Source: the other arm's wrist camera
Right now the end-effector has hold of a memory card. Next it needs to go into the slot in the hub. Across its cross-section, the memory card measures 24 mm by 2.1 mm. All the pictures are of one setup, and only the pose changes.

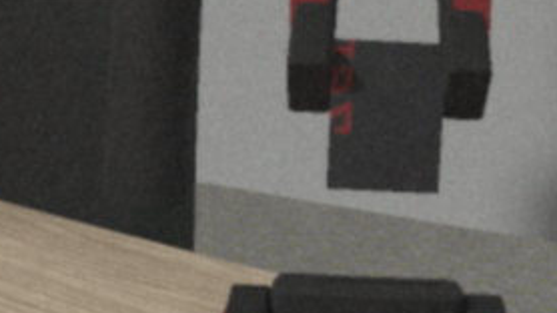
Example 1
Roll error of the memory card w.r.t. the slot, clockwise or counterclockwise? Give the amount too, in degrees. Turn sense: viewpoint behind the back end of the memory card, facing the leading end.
1° clockwise
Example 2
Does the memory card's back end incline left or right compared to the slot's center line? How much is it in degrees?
0°
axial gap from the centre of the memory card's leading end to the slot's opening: 20 mm

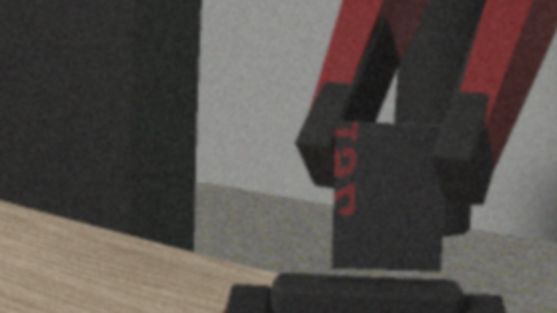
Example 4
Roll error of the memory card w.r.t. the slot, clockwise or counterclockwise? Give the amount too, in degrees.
0°
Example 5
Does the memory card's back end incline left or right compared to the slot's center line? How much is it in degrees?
1° left
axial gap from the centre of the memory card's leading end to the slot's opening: 3 mm

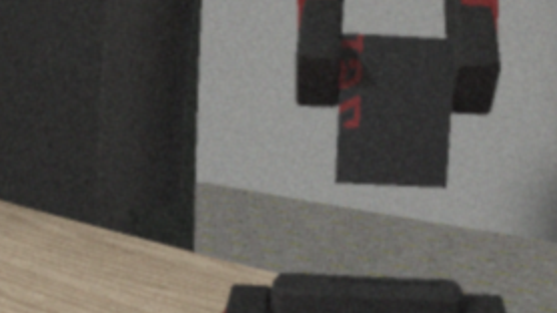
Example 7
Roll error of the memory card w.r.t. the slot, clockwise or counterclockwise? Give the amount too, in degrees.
0°
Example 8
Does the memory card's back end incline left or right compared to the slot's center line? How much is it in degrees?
0°
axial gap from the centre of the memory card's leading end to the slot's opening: 22 mm
